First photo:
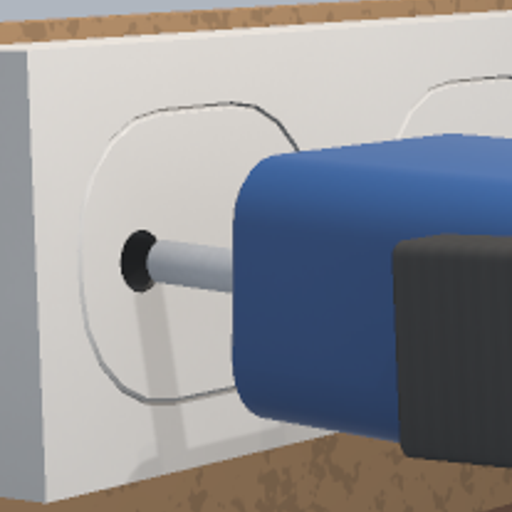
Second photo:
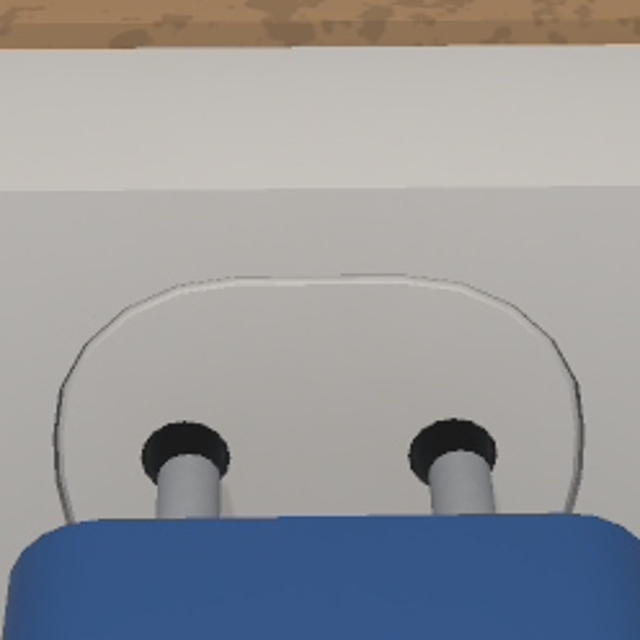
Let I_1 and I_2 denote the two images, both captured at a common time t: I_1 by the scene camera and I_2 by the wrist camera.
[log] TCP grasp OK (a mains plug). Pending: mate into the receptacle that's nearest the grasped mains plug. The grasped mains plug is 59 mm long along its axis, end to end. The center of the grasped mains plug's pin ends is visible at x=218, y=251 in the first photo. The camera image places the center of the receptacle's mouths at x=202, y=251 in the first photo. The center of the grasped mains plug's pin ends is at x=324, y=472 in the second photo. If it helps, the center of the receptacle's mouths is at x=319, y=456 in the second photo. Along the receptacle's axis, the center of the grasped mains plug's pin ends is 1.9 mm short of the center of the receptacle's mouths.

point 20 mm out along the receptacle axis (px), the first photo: x=357, y=259
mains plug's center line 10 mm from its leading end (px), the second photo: x=328, y=571
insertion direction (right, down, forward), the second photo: [-0.02, -0.44, 0.90]
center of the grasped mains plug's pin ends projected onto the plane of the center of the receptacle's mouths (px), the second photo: x=323, y=455
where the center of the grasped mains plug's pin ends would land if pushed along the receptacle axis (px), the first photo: x=204, y=250
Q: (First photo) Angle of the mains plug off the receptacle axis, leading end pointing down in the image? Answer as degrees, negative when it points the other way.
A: -4
